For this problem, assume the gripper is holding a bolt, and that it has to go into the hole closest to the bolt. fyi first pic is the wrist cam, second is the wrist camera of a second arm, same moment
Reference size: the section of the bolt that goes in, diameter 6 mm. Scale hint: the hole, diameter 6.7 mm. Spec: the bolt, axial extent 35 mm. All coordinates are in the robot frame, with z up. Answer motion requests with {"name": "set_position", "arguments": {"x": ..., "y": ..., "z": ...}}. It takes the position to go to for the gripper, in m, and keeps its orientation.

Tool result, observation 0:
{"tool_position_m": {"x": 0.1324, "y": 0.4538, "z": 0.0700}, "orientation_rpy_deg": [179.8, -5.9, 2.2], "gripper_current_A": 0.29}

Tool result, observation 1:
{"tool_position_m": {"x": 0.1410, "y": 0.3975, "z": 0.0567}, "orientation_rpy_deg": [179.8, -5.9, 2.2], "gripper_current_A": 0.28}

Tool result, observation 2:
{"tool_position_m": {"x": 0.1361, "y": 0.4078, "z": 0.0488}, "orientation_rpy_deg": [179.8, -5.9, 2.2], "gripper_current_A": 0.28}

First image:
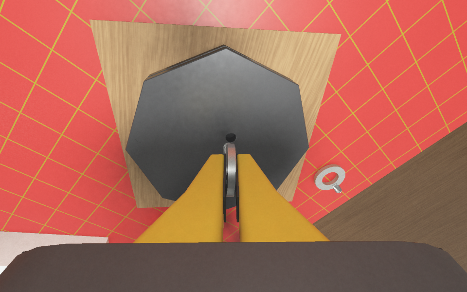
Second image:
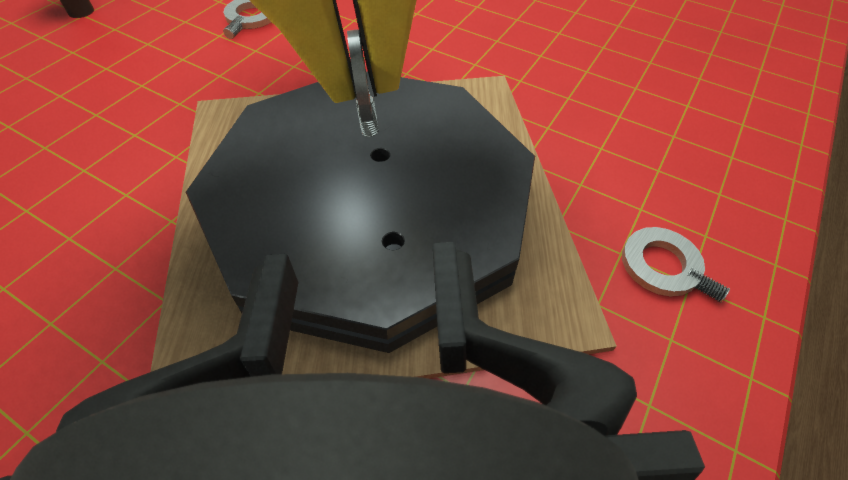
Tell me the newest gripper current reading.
0.28 A
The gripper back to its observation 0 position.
{"name": "set_position", "arguments": {"x": 0.1324, "y": 0.4538, "z": 0.0700}}
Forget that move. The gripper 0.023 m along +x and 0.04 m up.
{"name": "set_position", "arguments": {"x": 0.1591, "y": 0.4078, "z": 0.0888}}
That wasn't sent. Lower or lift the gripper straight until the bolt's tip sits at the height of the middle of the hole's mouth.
{"name": "set_position", "arguments": {"x": 0.1361, "y": 0.4078, "z": 0.0378}}
